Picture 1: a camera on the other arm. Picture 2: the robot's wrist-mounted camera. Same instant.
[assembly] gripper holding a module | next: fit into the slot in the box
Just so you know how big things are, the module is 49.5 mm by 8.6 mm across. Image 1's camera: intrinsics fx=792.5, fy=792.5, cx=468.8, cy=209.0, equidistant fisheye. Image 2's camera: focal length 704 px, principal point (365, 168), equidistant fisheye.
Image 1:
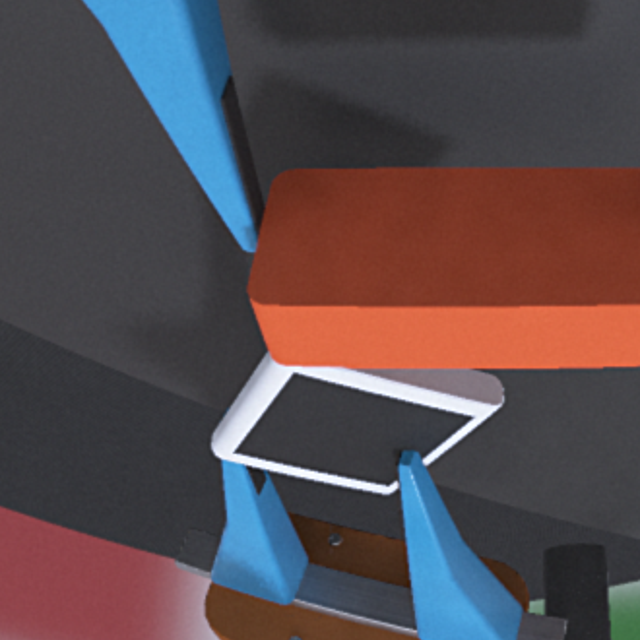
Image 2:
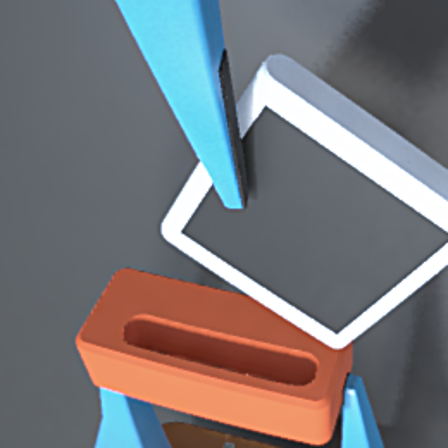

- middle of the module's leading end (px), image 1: (400, 366)
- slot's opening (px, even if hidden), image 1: (449, 326)
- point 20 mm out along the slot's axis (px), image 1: (452, 385)
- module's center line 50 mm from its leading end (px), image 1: (310, 459)
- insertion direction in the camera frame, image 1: [-0.01, -0.69, -0.73]
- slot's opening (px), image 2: (216, 349)
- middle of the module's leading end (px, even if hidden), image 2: (256, 282)
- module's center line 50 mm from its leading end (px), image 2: (376, 149)
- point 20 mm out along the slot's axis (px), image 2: (205, 297)
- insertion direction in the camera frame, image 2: [-0.03, 0.77, 0.63]
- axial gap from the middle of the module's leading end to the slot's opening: 22.0 mm
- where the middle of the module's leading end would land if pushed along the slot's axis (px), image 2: (264, 341)
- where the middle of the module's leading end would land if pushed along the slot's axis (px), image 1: (391, 300)
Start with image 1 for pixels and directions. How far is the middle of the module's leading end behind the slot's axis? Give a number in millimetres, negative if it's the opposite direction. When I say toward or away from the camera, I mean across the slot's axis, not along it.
6.8
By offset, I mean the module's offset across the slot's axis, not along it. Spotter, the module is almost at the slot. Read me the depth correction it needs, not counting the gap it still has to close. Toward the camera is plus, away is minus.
+6.8 mm
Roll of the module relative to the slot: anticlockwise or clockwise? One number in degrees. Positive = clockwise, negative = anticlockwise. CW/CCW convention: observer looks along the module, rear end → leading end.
3
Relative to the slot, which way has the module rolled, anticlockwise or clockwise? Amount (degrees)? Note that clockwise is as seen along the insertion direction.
clockwise, 3°
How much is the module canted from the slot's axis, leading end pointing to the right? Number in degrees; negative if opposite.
31
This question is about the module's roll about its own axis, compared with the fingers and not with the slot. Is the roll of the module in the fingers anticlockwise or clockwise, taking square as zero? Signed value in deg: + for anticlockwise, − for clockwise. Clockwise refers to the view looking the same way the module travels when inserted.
-19
